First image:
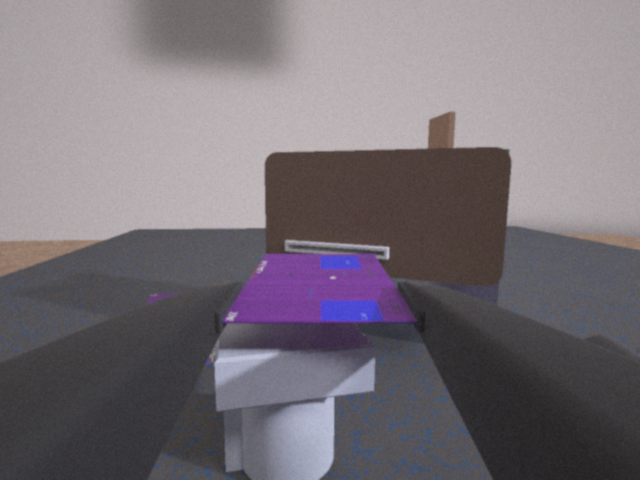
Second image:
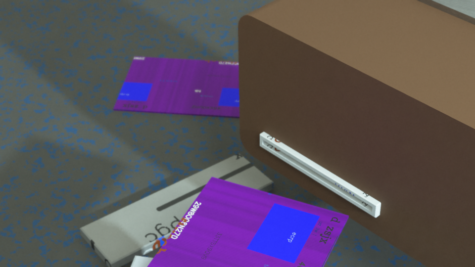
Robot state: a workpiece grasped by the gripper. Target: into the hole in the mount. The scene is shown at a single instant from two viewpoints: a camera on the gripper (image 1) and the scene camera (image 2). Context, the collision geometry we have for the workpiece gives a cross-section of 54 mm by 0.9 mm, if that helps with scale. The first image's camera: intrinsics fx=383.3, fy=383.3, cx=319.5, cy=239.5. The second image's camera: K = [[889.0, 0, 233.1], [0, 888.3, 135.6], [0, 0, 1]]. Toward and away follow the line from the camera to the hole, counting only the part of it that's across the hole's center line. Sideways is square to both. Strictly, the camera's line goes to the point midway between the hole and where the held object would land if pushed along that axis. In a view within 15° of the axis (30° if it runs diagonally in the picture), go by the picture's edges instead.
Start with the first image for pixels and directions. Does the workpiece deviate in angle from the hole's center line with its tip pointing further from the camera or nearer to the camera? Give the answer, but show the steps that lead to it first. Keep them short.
Tip at [320, 254]
50 mm back along its center line: [320, 284]
If it were straight, that would be at [271, 278]
The difference has a component of 36.7 px nearer to the camera
At about 2.35 px/mm, that's 36.7 / 2.35 = 15.6 mm
Its tail end leans asin(15.6 / 50) = 18° that way, so its tip points further from the camera
=> further
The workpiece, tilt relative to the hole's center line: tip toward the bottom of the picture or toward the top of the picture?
up
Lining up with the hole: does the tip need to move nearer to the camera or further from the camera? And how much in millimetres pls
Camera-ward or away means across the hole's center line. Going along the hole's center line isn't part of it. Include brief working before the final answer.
The first image: tip at [320, 254], hole at [333, 249]
The second image: tip at [278, 196], hole at [314, 174]
Let g be the gap along the axis, d the offset away from the first image's camera, and s the offset downward in the first image
s ≈ -0.8 mm
In the first image it looks 7.2 mm out along the axis: 0.37 g + 0.93 d = 7.2
In the second image it looks 15.4 mm out along the axis: 0.81 g + 0.53 d + 0.23 s = 15.4
Solving: g = 19.2 mm, d = 0.1 mm
=> nearer, 0.1 mm
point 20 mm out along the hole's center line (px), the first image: [320, 256]
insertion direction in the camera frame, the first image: [0.37, -0.14, 0.92]
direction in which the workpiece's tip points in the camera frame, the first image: [0.00, -0.18, 0.98]
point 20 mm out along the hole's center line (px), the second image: [277, 199]
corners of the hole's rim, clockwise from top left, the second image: [262, 139], [372, 207], [371, 212], [262, 144]
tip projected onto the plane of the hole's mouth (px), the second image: [313, 172]
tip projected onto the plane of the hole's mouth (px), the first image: [332, 248]
